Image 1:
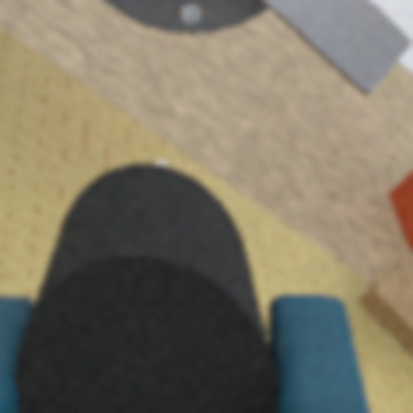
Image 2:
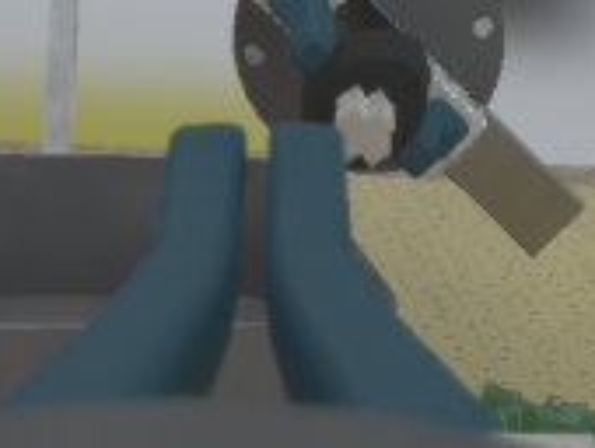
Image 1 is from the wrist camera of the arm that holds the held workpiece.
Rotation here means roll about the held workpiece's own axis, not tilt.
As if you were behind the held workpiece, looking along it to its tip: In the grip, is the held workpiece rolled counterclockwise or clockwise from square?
counterclockwise
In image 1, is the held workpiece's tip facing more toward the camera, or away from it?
away
